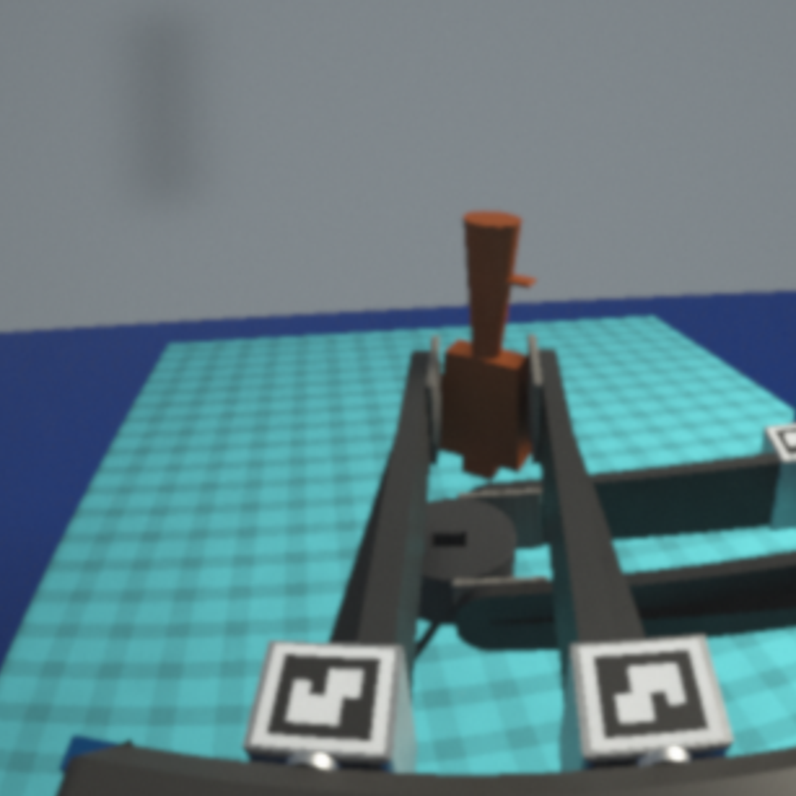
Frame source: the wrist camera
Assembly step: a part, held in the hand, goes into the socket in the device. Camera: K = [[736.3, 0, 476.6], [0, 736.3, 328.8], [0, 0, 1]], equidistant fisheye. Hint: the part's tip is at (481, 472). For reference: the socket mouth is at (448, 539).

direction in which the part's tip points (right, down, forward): [-0.03, 0.90, 0.42]
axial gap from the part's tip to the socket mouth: 14.0 mm
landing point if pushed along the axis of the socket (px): (481, 517)
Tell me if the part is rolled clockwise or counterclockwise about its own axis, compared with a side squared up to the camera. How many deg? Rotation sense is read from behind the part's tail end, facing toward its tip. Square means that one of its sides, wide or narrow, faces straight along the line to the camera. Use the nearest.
Hard to tell from this view: probably between 47° clockwise and 19° clockwise. I'd look again from closer, or from another side.
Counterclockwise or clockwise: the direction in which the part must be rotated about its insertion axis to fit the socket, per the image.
counterclockwise
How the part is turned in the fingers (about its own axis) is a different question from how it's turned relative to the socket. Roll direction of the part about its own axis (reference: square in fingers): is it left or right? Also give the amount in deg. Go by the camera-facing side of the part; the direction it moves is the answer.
Unclear from this view: somewhere between 37° left and 9° left. A closer look or another angle would help.
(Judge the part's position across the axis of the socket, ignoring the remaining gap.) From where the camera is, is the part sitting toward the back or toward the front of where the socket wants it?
back
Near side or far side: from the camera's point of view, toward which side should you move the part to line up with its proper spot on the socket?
Near side
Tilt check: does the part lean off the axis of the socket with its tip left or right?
left
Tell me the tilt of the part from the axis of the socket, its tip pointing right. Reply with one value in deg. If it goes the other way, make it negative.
-3
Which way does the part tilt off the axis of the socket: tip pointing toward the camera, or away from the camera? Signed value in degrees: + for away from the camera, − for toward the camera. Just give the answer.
0
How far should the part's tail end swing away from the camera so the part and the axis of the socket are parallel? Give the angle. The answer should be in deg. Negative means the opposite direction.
0
